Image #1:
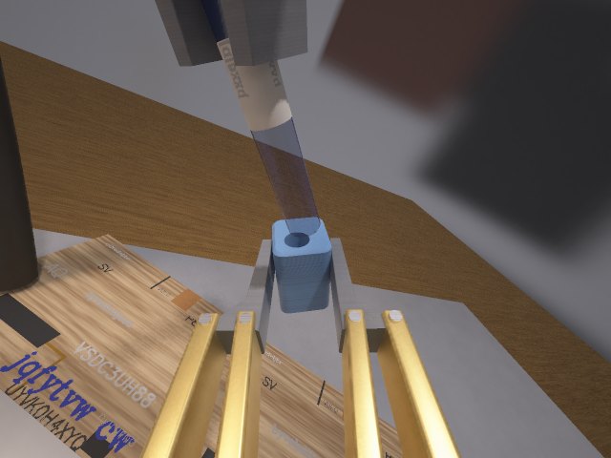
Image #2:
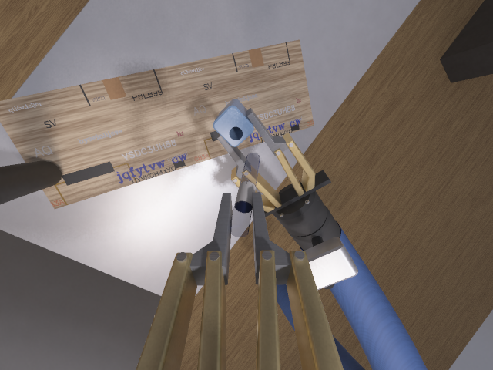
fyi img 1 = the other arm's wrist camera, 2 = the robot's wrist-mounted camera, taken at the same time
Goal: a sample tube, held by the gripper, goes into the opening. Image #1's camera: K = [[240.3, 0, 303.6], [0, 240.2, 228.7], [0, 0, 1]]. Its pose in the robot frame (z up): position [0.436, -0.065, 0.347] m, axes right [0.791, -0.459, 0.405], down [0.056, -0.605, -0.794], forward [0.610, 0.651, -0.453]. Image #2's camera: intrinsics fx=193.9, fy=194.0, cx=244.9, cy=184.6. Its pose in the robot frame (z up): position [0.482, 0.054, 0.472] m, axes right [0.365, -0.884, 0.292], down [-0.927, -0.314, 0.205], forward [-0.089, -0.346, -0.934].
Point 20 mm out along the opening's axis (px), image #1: (294, 204)
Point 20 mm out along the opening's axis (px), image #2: (234, 140)
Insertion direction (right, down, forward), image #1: [0.03, 0.82, 0.57]
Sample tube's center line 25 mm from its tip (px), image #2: (249, 175)
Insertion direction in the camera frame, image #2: [0.02, -0.52, 0.85]
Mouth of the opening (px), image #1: (296, 239)
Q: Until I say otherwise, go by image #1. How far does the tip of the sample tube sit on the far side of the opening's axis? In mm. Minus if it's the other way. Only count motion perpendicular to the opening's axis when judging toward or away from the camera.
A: -22.2
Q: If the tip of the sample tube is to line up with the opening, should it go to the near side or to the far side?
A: Far side
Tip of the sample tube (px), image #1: (305, 227)
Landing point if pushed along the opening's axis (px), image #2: (253, 148)
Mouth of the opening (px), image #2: (235, 133)
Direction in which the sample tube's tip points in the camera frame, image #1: [0.25, 0.75, 0.61]
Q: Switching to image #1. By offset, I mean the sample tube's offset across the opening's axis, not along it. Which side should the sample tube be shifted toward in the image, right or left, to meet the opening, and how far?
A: Left, 3.8 mm
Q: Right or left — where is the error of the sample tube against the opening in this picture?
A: Right
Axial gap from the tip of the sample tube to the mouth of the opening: 22.0 mm
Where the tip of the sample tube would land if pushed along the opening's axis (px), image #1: (306, 269)
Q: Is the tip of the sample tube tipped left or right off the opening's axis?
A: Right
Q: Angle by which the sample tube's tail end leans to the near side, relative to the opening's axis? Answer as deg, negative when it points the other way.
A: 4
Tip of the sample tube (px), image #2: (253, 157)
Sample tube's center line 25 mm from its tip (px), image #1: (285, 168)
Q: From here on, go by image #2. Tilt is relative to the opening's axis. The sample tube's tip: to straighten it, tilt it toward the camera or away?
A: Away, by 12°.
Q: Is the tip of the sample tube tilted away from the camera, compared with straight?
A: No
